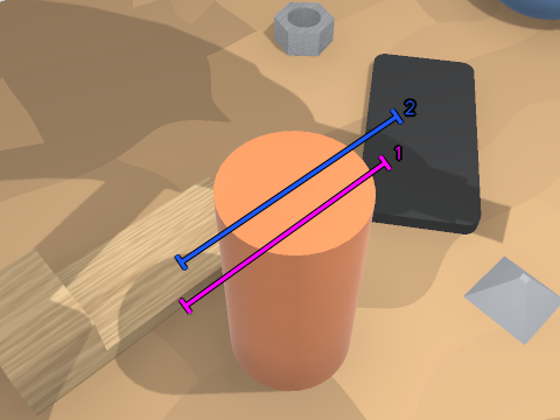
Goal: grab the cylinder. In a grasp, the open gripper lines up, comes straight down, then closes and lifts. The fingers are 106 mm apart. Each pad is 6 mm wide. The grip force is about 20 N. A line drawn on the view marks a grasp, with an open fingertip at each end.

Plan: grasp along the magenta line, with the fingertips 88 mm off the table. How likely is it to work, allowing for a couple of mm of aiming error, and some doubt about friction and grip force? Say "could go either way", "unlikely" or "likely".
likely
